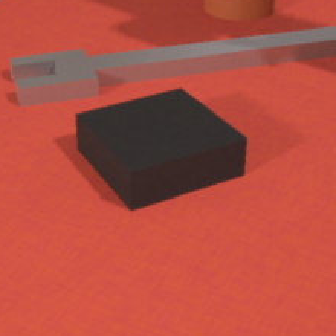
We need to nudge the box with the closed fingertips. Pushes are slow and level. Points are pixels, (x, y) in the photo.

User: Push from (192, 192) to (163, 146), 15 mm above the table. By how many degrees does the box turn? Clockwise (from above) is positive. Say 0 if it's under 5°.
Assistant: 0
